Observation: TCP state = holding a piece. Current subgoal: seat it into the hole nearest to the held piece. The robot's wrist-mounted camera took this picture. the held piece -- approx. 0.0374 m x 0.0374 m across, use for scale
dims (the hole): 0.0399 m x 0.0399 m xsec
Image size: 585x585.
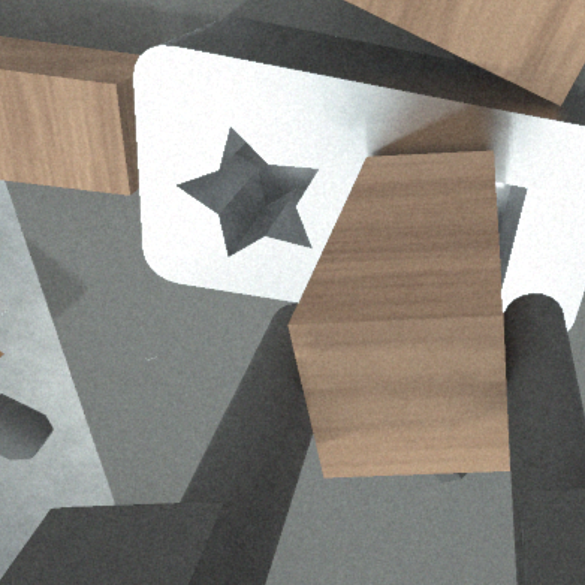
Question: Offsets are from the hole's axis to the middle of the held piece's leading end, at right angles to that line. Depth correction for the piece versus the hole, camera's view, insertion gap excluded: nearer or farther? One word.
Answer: farther

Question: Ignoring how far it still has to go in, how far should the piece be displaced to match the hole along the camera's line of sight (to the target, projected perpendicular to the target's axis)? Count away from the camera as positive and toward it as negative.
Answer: +8.0 mm

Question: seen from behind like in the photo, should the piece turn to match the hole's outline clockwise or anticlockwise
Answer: clockwise

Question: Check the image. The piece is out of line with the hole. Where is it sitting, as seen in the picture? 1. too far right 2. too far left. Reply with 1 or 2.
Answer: 2

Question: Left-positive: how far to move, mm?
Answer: -5.9 mm
